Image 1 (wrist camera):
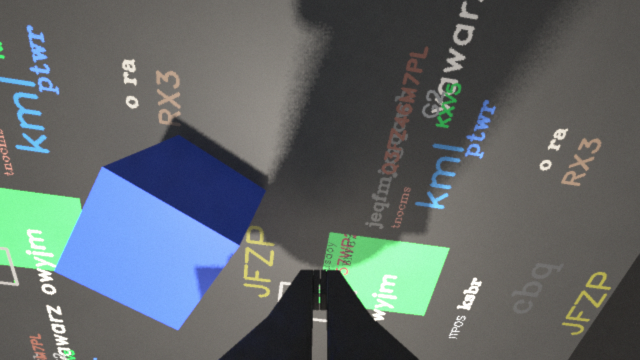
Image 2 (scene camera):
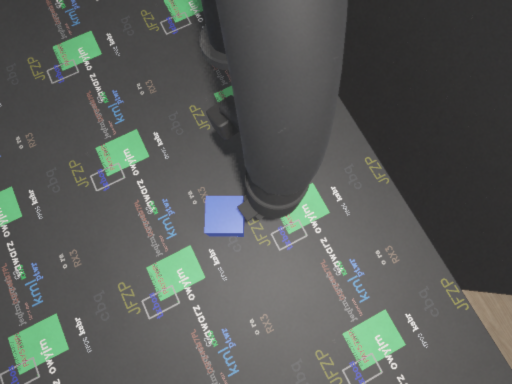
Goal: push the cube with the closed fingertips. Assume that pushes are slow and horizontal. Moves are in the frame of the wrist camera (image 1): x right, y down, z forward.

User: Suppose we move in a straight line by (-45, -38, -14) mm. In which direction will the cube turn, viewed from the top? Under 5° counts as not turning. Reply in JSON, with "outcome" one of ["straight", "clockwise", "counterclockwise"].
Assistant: {"outcome": "counterclockwise"}
